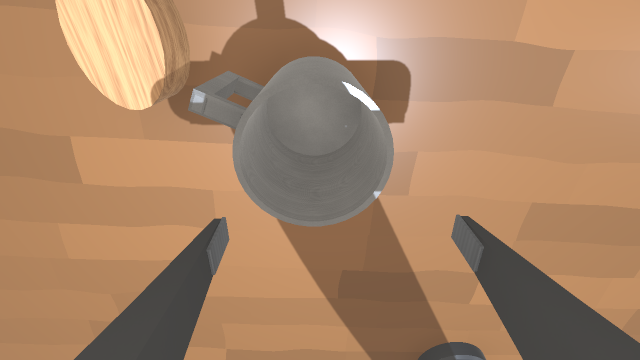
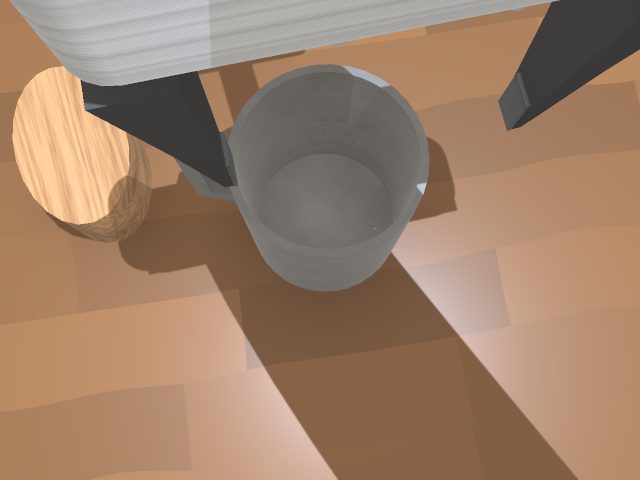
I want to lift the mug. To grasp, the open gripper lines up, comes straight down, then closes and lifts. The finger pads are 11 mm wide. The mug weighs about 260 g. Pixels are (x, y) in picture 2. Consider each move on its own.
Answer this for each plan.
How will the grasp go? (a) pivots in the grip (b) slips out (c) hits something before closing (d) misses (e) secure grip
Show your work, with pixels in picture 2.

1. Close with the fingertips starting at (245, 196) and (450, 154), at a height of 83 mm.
Way in: a finger hits the mug at (239, 195).
Answer: c

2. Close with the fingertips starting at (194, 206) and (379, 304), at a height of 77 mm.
Way in: clear.
The fingers overlap it by 28 mm from their tips.
They meet a corner or a slope.
That's too steep for friction to hold.
Answer: b

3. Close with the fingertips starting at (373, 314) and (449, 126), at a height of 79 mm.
Way in: clear.
The fingers overlap it by 25 mm from their tips.
They meet a corner or a slope.
That's too steep for friction to hold.
Answer: b

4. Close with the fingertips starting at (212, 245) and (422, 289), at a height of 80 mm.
Way in: clear.
The fingers overlap it by 25 mm from their tips.
They meet a corner or a slope.
That's too steep for friction to hold.
Answer: b

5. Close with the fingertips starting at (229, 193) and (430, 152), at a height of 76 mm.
Way in: clear.
The fingers overlap it by 29 mm from their tips.
Width at the pads: 82 mm
Once gripped, the pads press on it head-on.
Weight: about 260 g
Center of mass: (314, 195), 2 mm horizontally from the middle of where it's gripped
The pads can hold that.
Answer: e

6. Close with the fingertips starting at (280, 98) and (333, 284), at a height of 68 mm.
Way in: clear.
The fingers overlap it by 36 mm from their tips.
Width at the pads: 81 mm
Once gripped, the pads press on it about 10° from head-on.
Weight: about 260 g
Center of mass: (314, 195), 5 mm horizontally from the middle of where it's gripped
The pads can hold that.
Answer: e
